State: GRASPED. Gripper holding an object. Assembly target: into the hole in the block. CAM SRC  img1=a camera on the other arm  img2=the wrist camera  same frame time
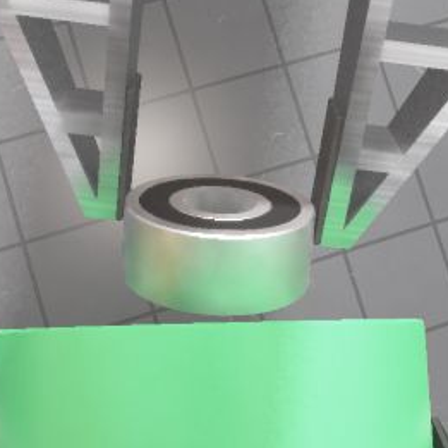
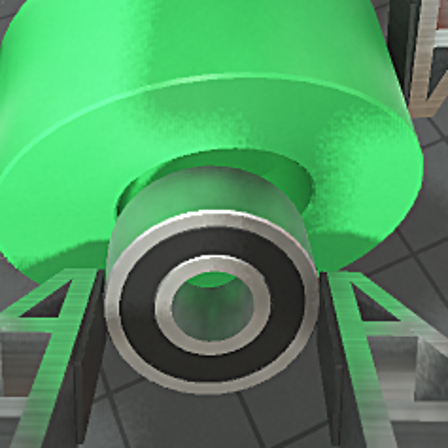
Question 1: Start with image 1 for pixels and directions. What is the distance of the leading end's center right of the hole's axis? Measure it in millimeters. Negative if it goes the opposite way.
2.0
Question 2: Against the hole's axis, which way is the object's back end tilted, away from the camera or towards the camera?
towards
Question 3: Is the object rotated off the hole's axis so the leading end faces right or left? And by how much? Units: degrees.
left, 4°
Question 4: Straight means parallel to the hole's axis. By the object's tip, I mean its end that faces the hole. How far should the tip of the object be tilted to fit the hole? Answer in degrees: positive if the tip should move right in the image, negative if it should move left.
+4°
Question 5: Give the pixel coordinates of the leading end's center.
(215, 273)
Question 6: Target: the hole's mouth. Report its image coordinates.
(204, 325)
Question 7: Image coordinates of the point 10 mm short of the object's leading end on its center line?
(219, 211)
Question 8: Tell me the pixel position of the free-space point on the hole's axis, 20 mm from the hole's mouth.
(201, 194)
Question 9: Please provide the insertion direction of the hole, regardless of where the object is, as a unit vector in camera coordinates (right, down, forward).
[0.03, 0.98, -0.19]
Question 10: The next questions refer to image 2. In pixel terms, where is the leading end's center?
(209, 255)
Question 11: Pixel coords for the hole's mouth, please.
(216, 207)
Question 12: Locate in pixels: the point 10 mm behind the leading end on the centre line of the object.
(212, 299)
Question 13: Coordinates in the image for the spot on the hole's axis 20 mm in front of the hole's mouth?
(234, 338)
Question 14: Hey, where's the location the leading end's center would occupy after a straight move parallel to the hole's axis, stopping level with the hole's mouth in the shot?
(203, 207)
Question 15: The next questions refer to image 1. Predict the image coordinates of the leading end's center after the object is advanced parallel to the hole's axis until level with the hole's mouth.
(217, 325)
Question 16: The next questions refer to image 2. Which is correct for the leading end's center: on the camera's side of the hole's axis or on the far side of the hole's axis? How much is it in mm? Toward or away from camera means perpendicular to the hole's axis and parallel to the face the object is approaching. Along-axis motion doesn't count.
camera's side, 0.5 mm
